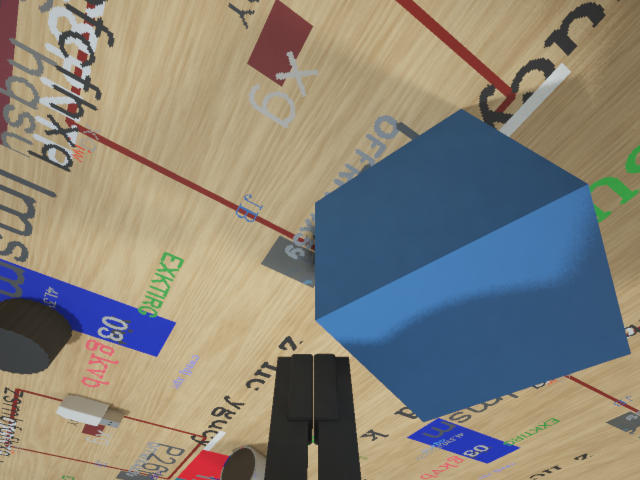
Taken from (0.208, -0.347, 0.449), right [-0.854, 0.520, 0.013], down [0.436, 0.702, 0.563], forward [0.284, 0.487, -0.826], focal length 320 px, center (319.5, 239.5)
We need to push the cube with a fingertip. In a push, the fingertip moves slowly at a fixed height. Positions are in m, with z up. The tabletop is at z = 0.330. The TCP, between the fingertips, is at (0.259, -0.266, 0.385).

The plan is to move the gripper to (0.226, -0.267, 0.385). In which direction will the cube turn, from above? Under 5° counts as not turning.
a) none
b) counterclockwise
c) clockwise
a

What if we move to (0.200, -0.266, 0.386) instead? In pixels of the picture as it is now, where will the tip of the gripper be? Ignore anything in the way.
(491, 304)

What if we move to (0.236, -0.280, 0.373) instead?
(350, 290)

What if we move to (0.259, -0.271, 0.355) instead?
(307, 295)

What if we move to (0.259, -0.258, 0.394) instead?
(326, 406)

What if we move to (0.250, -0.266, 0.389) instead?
(336, 369)

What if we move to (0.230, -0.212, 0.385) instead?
(448, 414)

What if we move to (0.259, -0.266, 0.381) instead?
(313, 358)
